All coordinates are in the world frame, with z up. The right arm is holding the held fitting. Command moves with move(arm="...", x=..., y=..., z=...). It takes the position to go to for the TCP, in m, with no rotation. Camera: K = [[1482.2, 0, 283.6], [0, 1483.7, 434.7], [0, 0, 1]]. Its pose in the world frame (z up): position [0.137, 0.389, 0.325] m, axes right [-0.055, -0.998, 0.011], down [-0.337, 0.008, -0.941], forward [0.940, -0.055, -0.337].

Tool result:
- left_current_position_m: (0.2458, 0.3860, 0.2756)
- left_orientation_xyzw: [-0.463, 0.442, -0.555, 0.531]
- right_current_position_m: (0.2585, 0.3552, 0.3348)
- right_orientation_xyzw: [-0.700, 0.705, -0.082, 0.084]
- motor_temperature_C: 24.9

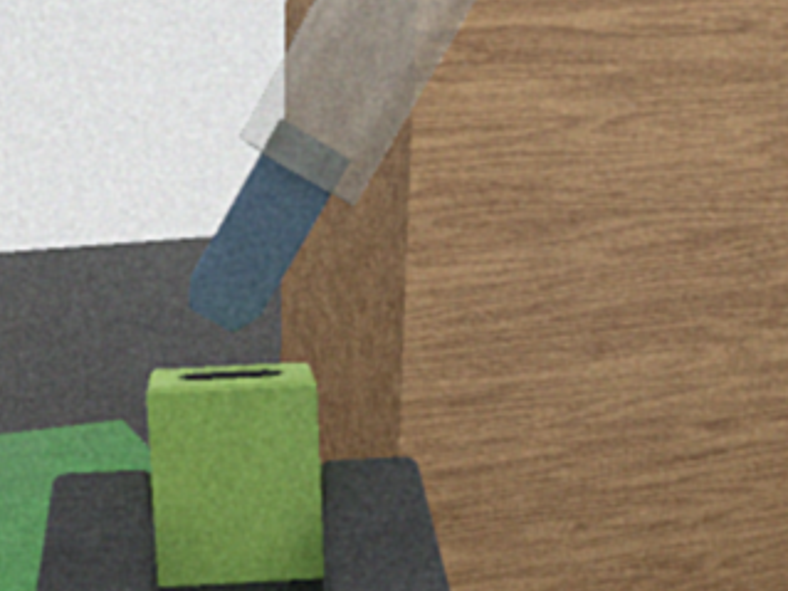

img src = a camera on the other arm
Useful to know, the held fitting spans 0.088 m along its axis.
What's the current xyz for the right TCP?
(0.2585, 0.3552, 0.3348)
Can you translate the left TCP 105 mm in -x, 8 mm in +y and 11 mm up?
move(arm="left", x=0.1408, y=0.3940, z=0.2866)
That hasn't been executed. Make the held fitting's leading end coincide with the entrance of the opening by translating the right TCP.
move(arm="right", x=0.2458, y=0.3539, z=0.3339)
